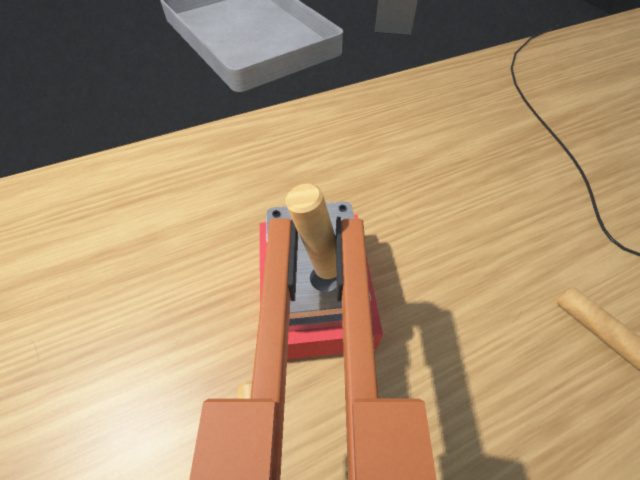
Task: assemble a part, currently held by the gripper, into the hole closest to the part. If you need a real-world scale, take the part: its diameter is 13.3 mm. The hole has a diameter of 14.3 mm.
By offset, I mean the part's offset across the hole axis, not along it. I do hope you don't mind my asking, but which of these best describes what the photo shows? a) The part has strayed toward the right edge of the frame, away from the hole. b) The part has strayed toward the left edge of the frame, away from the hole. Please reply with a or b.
a
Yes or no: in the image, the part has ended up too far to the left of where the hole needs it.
No
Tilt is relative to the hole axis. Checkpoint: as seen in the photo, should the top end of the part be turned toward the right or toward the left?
right
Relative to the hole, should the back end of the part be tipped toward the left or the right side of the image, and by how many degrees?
Toward the right side, 12 degrees
